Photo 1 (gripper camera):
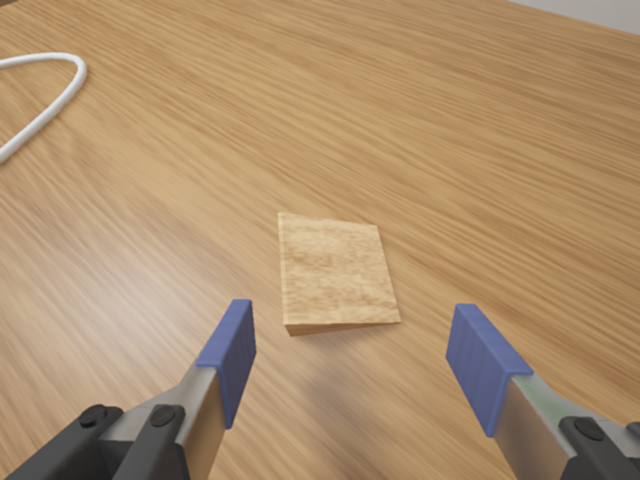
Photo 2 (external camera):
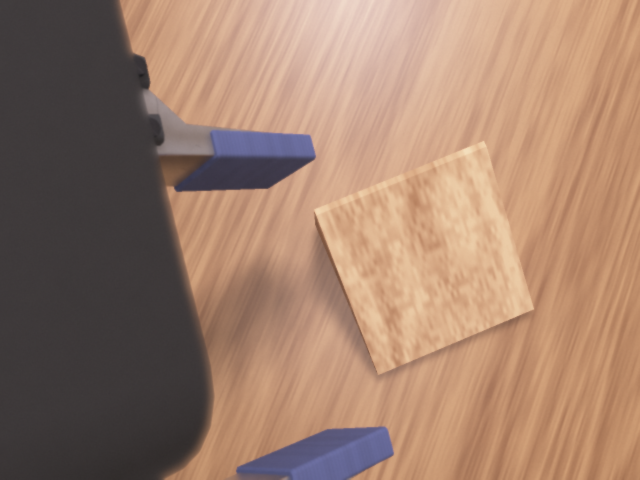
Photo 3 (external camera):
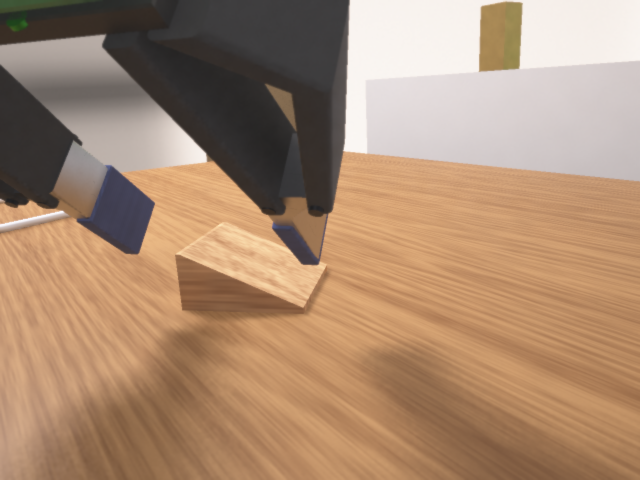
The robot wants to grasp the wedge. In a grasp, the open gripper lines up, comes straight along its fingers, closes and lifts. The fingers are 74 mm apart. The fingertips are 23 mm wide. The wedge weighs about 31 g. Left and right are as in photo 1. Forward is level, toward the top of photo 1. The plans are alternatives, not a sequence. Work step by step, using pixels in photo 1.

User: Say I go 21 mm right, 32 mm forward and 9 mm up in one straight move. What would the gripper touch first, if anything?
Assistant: Path of the gripper's tip: (351, 329) to (400, 243)
Height above the table: 40 mm to 49 mm
Nothing is in the way.
Answer: Nothing

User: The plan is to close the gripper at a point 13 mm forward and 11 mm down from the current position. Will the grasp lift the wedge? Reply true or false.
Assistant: Open fingertips: (264, 302) and (433, 306)
Their height above the table: 29 mm
Way in: clear.
The fingers overlap it by 5 mm from their tips.
They meet a corner or a slope.
That's too steep for friction to hold.
Answer: false

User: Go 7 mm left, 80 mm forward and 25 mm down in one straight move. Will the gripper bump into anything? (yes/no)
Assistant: Path of the gripper's tip: (351, 329) to (328, 201)
Height above the table: 40 mm to 15 mm
Nothing is in the way.
Answer: no
